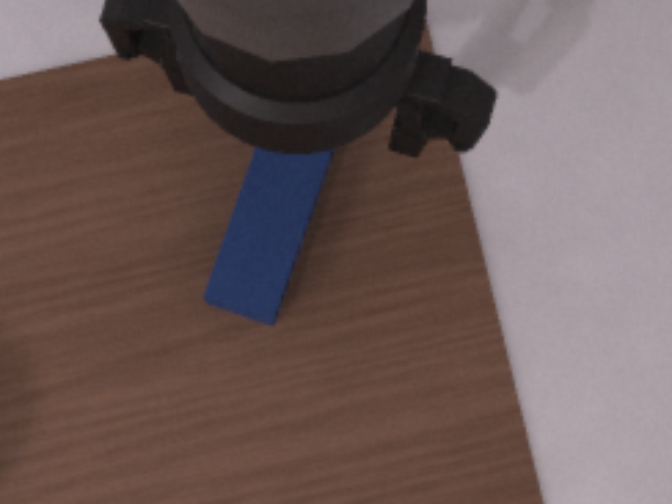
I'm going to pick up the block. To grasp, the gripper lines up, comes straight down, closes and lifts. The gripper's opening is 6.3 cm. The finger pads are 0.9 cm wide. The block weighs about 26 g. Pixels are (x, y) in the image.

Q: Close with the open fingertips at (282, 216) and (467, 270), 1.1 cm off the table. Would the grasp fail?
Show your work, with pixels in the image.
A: Way in: a finger hits the block at (273, 223).
Answer: Yes
